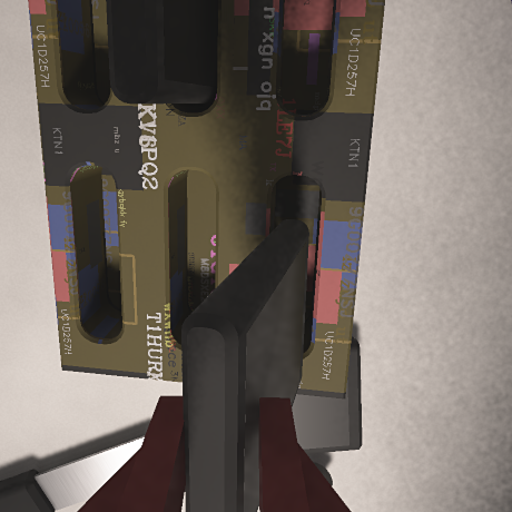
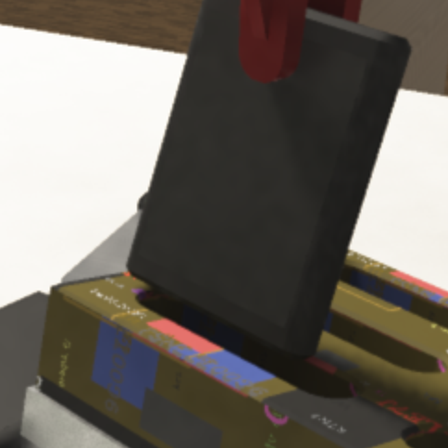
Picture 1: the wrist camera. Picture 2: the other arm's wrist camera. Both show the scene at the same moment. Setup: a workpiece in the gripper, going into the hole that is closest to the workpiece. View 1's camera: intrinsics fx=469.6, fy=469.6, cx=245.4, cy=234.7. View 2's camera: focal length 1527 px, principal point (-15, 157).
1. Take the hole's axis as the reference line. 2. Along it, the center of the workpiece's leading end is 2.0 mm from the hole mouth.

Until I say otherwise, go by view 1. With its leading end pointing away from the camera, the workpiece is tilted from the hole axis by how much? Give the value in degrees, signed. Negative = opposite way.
0
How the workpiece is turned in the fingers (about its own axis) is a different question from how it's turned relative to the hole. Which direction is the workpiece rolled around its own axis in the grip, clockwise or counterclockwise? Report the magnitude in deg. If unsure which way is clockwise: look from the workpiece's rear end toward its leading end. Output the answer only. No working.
0°
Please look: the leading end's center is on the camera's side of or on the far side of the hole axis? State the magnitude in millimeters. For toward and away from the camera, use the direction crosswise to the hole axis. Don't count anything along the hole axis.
Far side, 8 mm
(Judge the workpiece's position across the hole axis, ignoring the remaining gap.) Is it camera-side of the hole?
No.
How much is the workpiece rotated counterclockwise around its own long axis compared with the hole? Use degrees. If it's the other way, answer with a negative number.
1
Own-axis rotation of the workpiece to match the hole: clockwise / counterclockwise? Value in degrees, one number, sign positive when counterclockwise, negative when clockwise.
-1
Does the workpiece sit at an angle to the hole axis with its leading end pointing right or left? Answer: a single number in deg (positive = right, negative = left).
9
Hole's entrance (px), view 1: (291, 272)
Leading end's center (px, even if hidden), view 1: (290, 304)
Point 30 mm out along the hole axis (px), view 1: (286, 325)
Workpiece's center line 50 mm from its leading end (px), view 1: (228, 425)
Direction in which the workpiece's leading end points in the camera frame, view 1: [0.29, -0.25, 0.93]
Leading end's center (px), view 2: (214, 314)
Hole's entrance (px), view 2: (244, 340)
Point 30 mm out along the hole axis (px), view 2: (272, 186)
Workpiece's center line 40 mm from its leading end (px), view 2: (275, 111)
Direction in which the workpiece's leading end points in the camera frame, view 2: [-0.25, 0.95, 0.18]
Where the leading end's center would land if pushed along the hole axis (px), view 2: (212, 324)
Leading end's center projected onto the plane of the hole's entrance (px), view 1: (291, 300)
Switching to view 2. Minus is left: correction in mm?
6 mm
